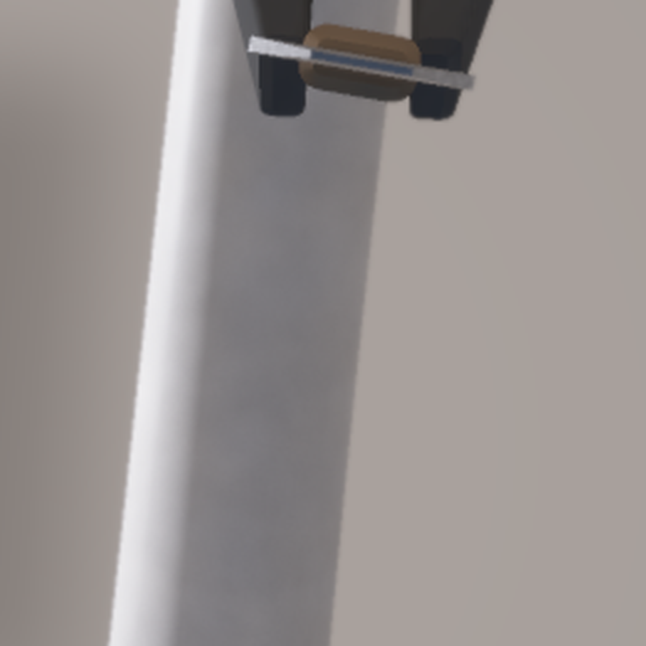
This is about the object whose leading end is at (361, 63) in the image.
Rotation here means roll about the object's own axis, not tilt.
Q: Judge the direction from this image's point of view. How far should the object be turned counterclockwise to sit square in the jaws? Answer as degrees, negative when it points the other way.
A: 9
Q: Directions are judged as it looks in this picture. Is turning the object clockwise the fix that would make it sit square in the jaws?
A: No
